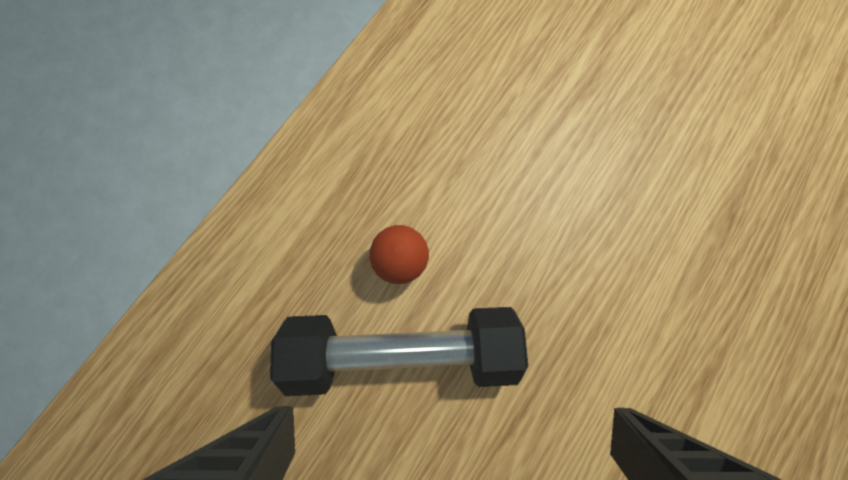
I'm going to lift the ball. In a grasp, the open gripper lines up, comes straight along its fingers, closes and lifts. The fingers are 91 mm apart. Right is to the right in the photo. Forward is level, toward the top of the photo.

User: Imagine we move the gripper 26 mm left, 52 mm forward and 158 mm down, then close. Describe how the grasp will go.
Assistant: It slips out as the fingers close.

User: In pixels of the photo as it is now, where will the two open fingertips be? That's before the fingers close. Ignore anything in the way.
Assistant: (336, 287) and (459, 288)
